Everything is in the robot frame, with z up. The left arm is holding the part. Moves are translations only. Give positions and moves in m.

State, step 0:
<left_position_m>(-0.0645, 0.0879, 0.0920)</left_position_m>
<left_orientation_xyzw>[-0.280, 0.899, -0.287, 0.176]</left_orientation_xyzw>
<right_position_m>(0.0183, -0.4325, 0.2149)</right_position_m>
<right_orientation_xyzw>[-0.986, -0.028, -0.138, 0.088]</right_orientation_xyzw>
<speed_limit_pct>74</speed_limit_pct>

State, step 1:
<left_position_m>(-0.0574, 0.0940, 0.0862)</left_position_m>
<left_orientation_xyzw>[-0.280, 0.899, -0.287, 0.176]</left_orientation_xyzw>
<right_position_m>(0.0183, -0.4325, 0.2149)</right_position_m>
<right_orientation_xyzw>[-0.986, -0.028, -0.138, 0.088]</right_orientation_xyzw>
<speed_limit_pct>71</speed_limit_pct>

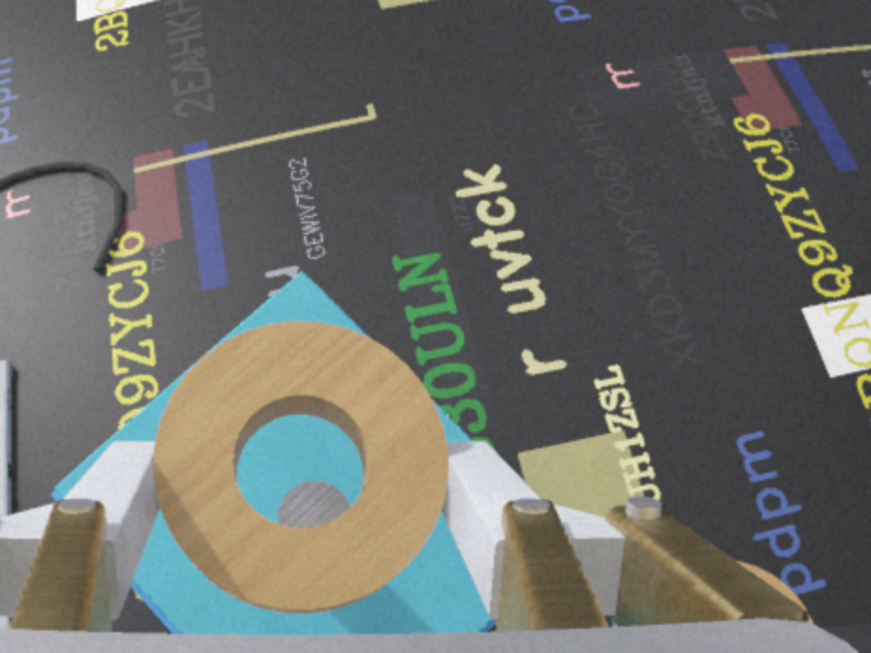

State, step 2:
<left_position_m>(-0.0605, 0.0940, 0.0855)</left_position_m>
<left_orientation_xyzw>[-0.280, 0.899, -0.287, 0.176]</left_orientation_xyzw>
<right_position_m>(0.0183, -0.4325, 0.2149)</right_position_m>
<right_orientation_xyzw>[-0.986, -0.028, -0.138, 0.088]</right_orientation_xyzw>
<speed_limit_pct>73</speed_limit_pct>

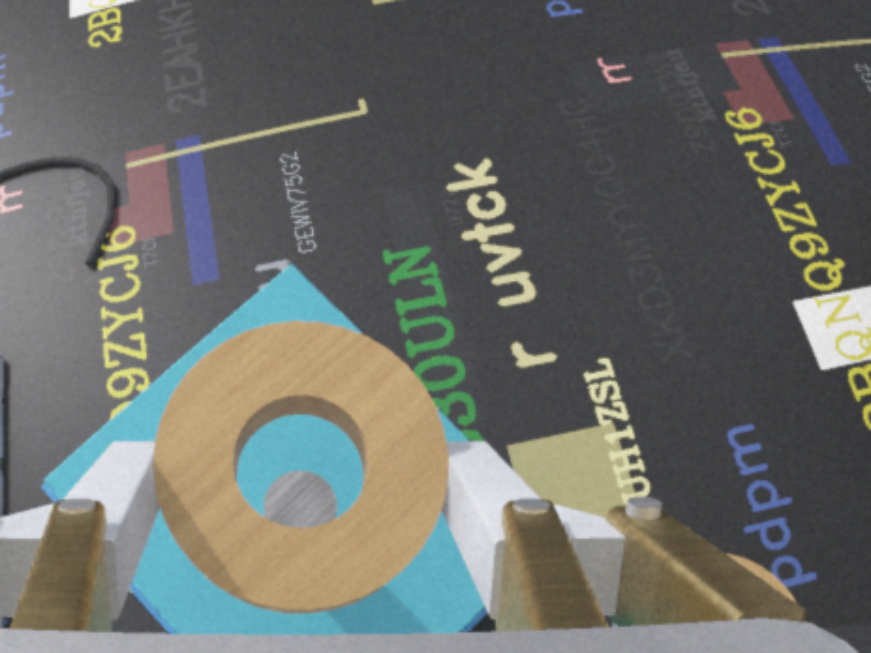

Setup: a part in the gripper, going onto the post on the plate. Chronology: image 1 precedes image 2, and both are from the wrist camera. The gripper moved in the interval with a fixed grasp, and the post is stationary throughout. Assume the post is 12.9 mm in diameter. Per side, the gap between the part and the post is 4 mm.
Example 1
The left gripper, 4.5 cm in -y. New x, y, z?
(-0.0605, 0.0490, 0.0855)
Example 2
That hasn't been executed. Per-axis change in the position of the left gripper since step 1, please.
(-0.0031, 0.0000, -0.0007)
